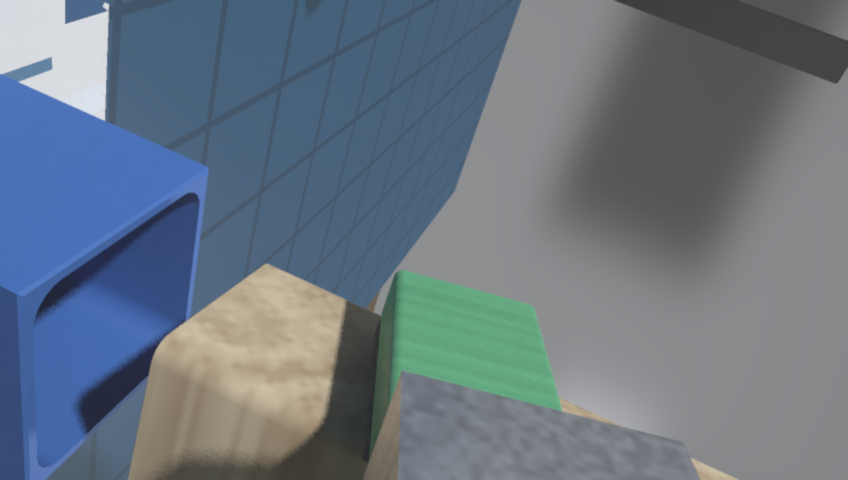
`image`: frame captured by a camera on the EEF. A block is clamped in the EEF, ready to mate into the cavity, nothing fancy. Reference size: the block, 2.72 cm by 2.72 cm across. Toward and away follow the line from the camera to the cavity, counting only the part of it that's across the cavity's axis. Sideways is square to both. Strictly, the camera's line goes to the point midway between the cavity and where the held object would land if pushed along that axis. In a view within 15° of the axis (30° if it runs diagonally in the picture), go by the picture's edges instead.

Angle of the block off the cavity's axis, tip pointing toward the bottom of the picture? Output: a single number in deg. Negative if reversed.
0
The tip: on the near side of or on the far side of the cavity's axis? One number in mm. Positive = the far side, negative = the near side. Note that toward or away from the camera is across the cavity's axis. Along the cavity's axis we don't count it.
2.8
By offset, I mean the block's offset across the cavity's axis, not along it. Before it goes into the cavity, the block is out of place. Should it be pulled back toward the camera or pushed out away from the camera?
Pulled back
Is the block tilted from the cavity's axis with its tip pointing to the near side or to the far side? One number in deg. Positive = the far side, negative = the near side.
1
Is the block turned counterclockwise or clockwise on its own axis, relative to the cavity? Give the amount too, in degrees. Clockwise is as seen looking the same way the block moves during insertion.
Clockwise, 9°
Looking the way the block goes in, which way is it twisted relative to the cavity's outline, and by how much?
Clockwise, 9°
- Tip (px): (200, 380)
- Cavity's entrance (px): (123, 325)
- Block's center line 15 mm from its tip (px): (300, 429)
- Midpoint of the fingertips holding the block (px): (412, 430)
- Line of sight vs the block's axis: 71°
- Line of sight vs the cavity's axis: 65°
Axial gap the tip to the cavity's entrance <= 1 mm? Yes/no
No
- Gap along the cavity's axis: 12.0 mm
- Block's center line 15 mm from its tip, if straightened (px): (300, 430)
